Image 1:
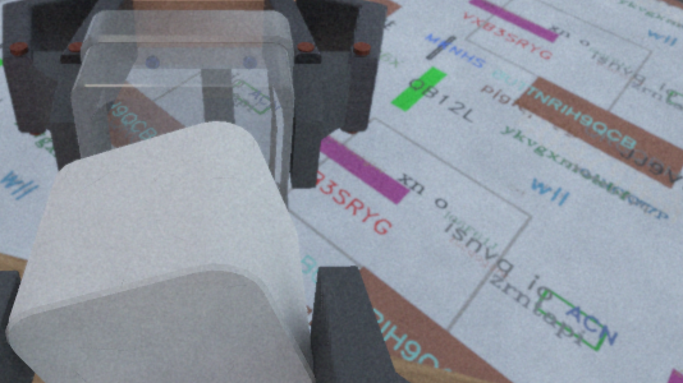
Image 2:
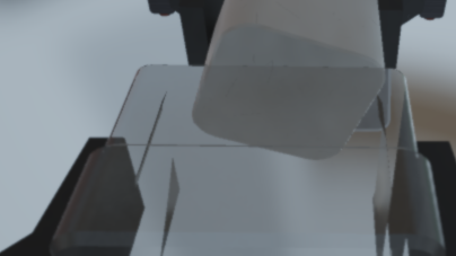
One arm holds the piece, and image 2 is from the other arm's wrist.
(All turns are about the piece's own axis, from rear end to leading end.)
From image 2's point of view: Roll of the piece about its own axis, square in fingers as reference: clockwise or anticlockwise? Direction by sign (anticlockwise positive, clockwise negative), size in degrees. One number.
-20
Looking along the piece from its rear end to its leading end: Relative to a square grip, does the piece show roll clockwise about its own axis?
no
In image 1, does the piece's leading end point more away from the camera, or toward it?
away
